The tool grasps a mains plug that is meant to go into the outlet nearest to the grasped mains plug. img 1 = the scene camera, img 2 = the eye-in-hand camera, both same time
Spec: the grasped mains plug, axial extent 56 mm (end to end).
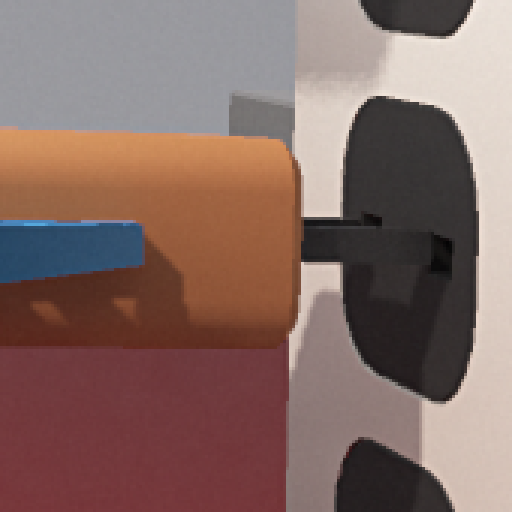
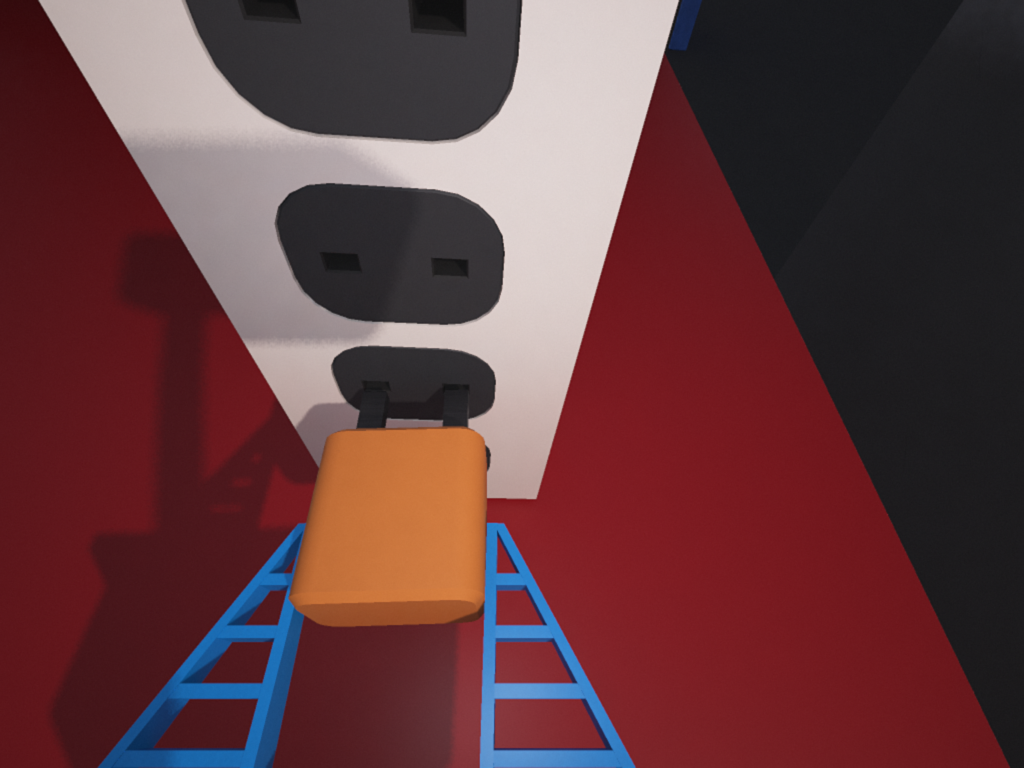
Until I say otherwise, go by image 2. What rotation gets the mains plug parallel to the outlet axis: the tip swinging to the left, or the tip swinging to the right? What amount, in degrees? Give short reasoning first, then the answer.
Tip at x=417, y=393
50 mm back along its center line: x=396, y=583
If it were straight, that would be at x=390, y=585
The difference has a component of 4.8 px to the right
At about 4.8 px/mm, that's 4.8 / 4.8 = 1.0 mm
Its back end leans asin(1.0 / 50) = 1° that way, so its tip points to the left
Answer: Right, 1°
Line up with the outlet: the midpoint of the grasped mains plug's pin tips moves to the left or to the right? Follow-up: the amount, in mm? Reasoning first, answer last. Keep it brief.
Tip at x=417, y=393, outlet at x=416, y=388
Gap along the axis ≈ 2.4 mm
Pushed straight in, it lands at x=418, y=386
Its miss has a component of 1.5 px to the right
Scale that way ≈ 3.66 px/mm
Offset = 1.5 / 3.66 = 0.4 mm
Answer: Left, 0.4 mm
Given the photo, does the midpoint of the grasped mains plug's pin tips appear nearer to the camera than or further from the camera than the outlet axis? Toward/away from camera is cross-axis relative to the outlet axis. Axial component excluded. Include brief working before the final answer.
Image 2: tip at x=417, y=393, outlet at x=416, y=388
Image 1: tip at x=387, y=240, outlet at x=404, y=246
Let g be the gap along the axis, d the offset away from image 2's camera, and s the offset to the right in image 2
s ≈ 0.4 mm
In image 2 it looks 1.5 mm out along the axis: 0.82 g + 0.57 d = 1.5
In image 1 it looks -0.7 mm across the axis (down is positive): 0.95 d + 0.3 s = -0.7
Solving: g = 2.4 mm, d = -0.9 mm
Answer: Nearer
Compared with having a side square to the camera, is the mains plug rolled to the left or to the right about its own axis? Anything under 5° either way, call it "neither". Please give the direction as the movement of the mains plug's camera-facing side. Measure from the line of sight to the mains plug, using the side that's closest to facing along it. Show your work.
Across its tip, its midline runs from x=365, y=394 to x=468, y=392
Square to the camera, that would run from x=363, y=388 to x=468, y=398
So it's rolled about 13° to the left
Answer: Left
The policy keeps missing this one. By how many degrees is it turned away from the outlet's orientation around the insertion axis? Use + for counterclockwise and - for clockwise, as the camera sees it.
4°
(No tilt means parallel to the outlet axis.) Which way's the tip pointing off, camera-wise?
Away from the camera.
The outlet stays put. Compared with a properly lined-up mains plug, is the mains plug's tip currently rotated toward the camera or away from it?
The tip is rotated 2° away from the camera.
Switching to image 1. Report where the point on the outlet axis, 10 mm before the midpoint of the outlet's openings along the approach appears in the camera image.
x=325, y=246
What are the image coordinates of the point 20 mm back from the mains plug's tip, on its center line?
x=230, y=237
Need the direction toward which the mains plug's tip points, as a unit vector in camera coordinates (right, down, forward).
[0.98, 0.03, 0.20]
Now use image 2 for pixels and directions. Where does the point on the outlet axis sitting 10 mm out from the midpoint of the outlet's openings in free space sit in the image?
x=412, y=418
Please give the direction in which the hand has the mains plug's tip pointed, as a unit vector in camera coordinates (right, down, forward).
[-0.03, -0.80, 0.60]
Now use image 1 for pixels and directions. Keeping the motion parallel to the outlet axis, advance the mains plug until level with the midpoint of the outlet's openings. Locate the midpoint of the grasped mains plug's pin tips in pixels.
x=406, y=240
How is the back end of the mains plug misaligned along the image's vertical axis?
Tilted up
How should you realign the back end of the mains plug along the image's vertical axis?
Tilt it down
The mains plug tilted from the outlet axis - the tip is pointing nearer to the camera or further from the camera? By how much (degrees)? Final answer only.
Further, 2°
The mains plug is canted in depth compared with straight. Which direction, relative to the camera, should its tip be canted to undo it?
Toward the camera
